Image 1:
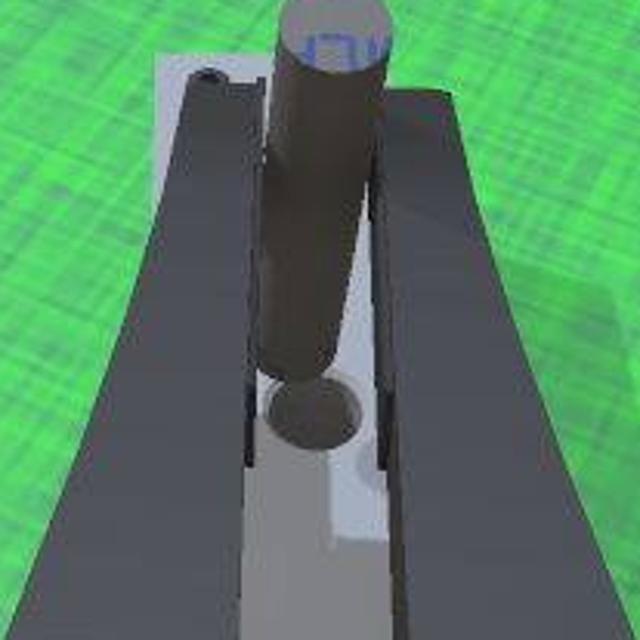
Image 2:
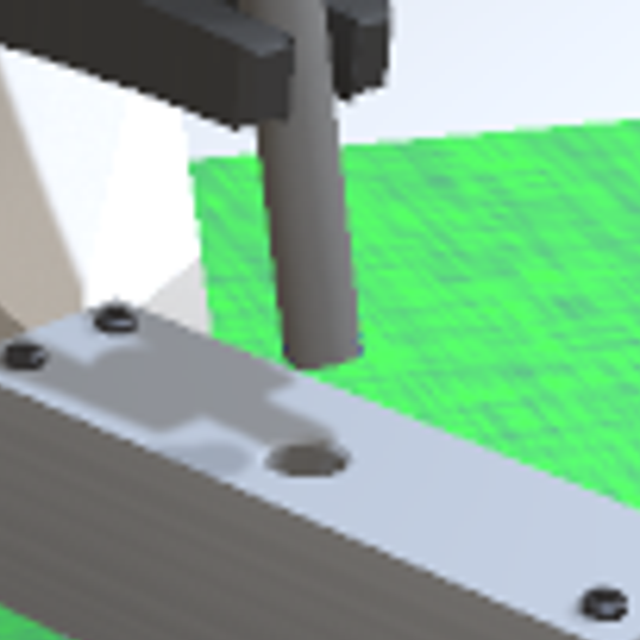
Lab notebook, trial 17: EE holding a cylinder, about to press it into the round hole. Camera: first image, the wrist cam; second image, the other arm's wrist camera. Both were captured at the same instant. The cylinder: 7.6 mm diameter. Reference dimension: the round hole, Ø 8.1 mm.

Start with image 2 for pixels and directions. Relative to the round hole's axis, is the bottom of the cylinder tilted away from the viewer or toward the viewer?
toward

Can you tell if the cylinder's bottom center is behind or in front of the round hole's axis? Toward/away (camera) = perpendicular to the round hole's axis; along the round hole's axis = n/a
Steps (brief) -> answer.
Image 2: bottom at (323,357), round hole at (305,457)
Image 1: bottom at (291,341), round hole at (316,407)
Let g be the gap along the axis, d the offset away from image 2's camera, and s the offset to the right in image 2
s ≈ 1.4 mm
In image 2 it looks 9.1 mm out along the axis: 0.91 g + 0.41 d = 9.1
In image 1 it looks 5.2 mm out along the axis: 0.62 g - 0.58 d + 0.53 s = 5.2
Solving: g = 9.1 mm, d = 2.0 mm
Answer: behind

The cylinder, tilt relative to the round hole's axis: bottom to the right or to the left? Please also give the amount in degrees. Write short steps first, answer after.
Bottom at (323,357)
30 mm back along its center line: (283,18)
If it were straight, that would be at (337,25)
The difference has a component of 54.5 px to the left
At about 11.13 px/mm, that's 54.5 / 11.13 = 4.9 mm
Its rear end leans asin(4.9 / 30) = 9° that way, so its bottom points to the right
Answer: right, 9°

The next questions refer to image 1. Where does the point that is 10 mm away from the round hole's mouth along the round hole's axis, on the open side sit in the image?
(321,331)

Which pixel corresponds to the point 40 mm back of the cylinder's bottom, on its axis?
(333,48)

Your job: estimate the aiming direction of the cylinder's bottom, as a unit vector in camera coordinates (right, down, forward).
[-0.06, 0.64, 0.76]

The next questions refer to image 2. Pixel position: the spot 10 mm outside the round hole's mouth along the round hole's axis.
(309,355)

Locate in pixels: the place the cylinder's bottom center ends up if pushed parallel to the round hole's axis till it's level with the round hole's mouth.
(319,448)

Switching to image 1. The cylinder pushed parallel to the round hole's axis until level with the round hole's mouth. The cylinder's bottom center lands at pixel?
(287,411)
